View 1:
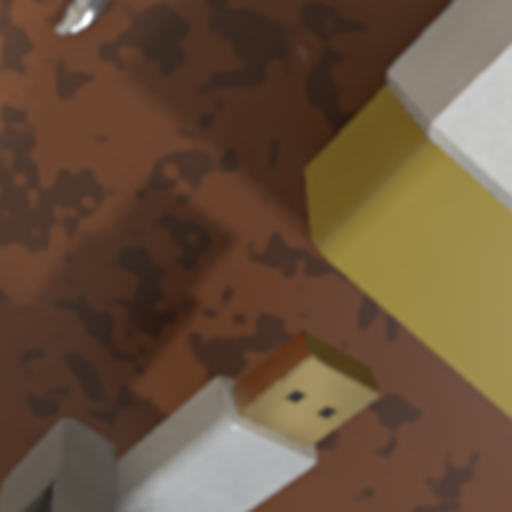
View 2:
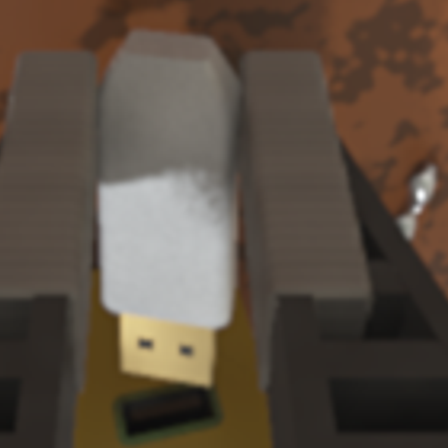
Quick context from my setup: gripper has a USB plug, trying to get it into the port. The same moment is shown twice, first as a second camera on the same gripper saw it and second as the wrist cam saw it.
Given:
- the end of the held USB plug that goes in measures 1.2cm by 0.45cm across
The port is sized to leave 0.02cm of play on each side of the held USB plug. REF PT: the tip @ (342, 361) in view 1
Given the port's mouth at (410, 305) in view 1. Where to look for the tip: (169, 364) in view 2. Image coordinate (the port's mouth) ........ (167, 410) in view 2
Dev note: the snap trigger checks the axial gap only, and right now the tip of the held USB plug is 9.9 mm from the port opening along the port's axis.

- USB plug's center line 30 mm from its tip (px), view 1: (175, 491)
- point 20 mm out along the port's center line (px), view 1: (282, 416)
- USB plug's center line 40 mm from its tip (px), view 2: (168, 114)
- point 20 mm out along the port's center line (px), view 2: (168, 314)
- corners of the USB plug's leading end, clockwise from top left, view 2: (128, 341), (216, 356), (211, 387), (120, 371)
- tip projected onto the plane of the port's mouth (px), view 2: (168, 409)
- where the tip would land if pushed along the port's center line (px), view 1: (409, 304)
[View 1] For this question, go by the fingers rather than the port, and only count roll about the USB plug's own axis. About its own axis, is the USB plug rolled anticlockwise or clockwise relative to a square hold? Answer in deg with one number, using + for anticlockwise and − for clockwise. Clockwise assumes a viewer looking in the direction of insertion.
-11
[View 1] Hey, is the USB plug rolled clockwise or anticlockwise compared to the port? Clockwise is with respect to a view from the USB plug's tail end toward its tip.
clockwise
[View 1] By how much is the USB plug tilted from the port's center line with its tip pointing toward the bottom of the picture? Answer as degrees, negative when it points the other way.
3
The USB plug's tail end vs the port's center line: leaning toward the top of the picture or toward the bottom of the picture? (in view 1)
up
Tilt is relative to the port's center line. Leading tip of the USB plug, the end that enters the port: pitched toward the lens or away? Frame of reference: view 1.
Toward the lens
